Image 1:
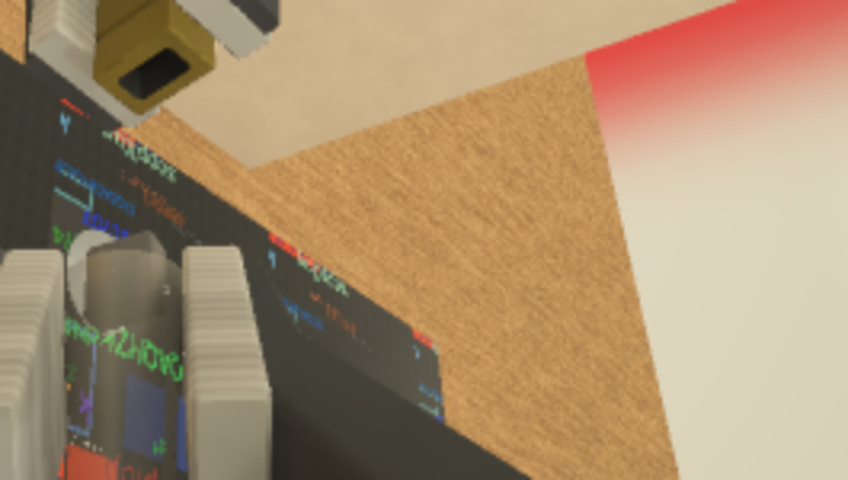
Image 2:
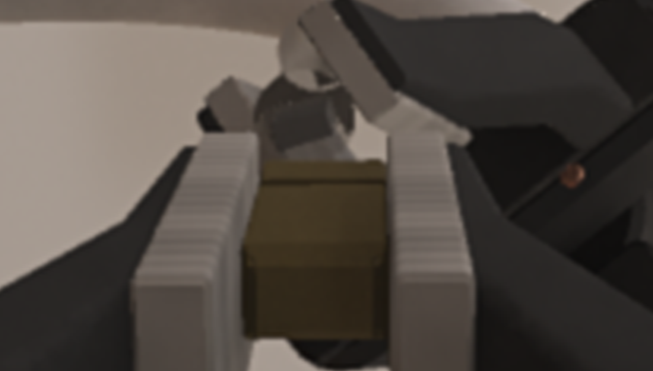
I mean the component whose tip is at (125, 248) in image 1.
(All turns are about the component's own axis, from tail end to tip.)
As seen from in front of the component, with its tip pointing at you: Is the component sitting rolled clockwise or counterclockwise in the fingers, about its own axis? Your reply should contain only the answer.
clockwise
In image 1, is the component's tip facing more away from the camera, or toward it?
away
